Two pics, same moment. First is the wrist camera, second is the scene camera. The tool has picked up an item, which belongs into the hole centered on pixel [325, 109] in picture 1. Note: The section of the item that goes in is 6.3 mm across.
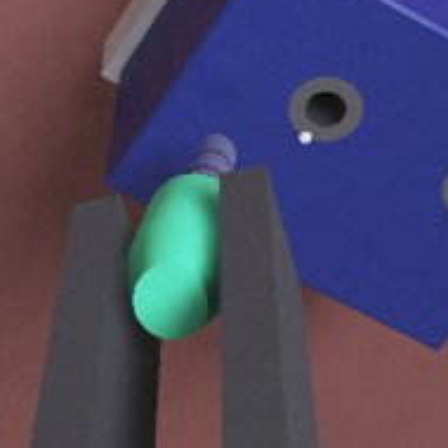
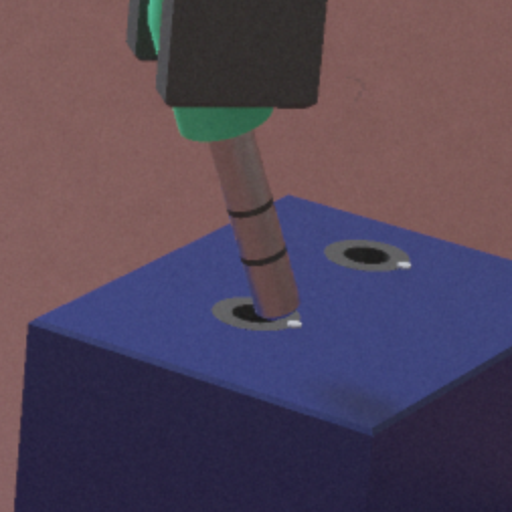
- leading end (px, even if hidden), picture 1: [216, 152]
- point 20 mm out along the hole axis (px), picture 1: [339, 187]
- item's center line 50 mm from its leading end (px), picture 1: [174, 288]
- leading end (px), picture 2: [279, 311]
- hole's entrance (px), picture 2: [255, 313]
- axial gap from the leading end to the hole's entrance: 8.0 mm
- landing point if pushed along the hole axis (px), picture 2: [274, 365]
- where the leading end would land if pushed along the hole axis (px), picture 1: [216, 122]

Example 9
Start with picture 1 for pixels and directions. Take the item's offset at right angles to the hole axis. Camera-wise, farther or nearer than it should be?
Farther

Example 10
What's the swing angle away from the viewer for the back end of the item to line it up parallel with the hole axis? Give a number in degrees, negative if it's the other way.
+19

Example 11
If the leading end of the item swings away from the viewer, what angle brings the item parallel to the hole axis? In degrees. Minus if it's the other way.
-19

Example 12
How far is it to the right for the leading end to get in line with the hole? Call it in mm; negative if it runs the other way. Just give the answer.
+18.5

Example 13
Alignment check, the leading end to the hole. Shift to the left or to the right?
right

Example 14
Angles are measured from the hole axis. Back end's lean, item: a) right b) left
b

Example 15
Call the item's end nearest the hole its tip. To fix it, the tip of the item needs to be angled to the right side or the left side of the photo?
It needs to be angled to the left side.

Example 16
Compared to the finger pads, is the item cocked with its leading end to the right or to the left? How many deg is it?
right, 1 deg

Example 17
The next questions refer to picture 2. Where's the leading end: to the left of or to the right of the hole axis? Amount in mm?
right, 3.2 mm
